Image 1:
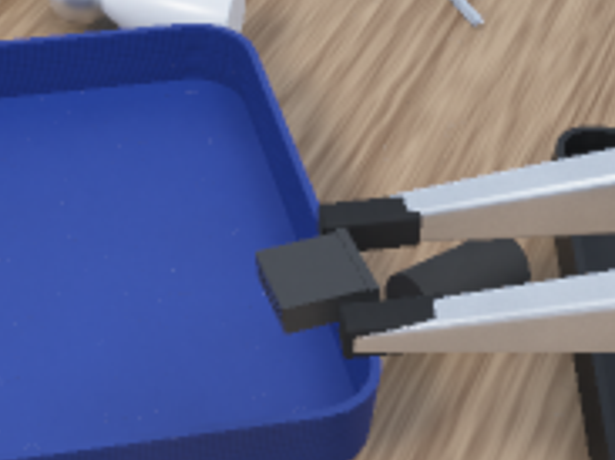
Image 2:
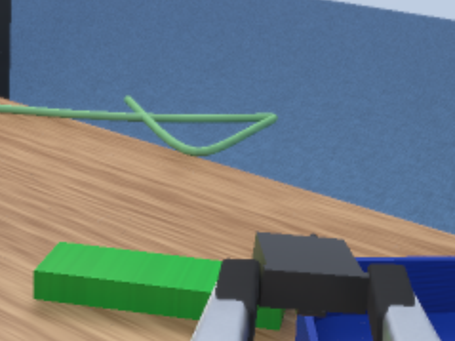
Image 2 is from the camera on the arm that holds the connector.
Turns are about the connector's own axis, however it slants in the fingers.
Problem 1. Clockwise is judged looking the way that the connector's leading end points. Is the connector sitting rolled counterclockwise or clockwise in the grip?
clockwise

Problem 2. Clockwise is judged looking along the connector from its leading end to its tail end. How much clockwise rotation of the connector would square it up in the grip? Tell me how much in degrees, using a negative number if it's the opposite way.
6.8

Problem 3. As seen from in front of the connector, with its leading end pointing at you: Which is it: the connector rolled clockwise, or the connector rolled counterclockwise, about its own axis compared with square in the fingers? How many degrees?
6.8 deg counterclockwise

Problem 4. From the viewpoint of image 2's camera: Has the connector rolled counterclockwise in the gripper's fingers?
no
